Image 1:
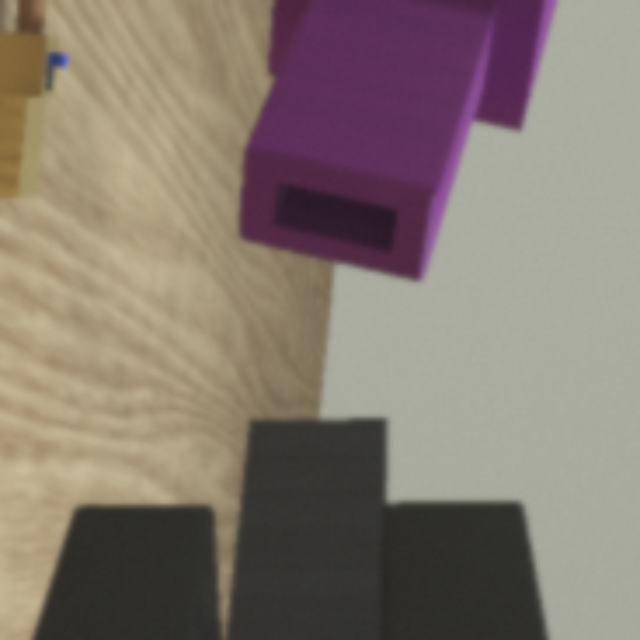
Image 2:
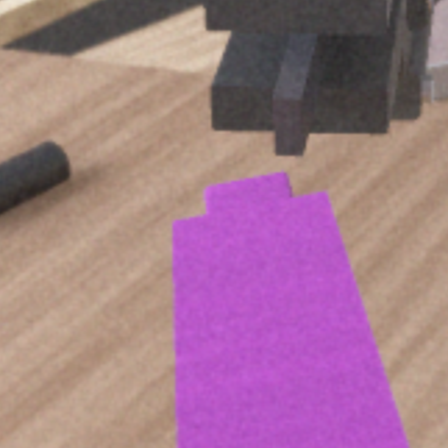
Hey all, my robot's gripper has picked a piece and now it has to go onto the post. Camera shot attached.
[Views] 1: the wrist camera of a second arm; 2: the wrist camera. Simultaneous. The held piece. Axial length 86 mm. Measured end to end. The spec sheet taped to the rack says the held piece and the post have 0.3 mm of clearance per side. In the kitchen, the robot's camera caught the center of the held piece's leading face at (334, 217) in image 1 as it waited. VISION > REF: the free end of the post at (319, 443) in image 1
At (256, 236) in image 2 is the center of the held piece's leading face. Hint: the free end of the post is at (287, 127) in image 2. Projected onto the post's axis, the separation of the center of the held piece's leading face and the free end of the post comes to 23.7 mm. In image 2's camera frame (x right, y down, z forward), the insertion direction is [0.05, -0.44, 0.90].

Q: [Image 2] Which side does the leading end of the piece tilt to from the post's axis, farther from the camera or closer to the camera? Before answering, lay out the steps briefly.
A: Leading end at (256, 236)
30 mm back along its center line: (276, 349)
If it were straight, that would be at (206, 421)
The difference has a component of 77.2 px closer to the camera
At about 9.6 px/mm, that's 77.2 / 9.6 = 8.0 mm
Its back end leans asin(8.0 / 30) = 15° that way, so its leading end points farther from the camera
Final answer: farther
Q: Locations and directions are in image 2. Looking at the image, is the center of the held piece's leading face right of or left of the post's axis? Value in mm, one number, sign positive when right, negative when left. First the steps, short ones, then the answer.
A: Leading end at (256, 236), post at (287, 127)
Gap along the axis ≈ 23.7 mm
Pushed straight on, it lands at (286, 127)
Its miss has a component of 1.9 px left
Scale that way ≈ 8.85 px/mm
Offset = 1.9 / 8.85 = 0.2 mm
Final answer: -0.2
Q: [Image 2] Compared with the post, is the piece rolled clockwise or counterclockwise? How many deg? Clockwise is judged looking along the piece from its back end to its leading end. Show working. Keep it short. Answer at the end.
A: Across its leading end, its midline runs from (214, 245) to (298, 228)
Matched to the post, that would run from (214, 239) to (298, 234)
So it's rolled about 8° counterclockwise
Final answer: 8° counterclockwise
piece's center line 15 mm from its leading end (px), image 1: (387, 72)
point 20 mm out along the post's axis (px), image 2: (263, 218)
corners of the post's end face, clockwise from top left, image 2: (272, 98), (301, 99), (303, 156), (274, 156)
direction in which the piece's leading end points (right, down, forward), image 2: [-0.15, -0.22, 0.96]
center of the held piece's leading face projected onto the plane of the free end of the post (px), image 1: (321, 447)
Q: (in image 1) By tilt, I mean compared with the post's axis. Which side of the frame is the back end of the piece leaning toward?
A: Right
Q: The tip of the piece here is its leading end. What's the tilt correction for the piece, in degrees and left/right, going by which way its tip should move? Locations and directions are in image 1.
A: 12° right
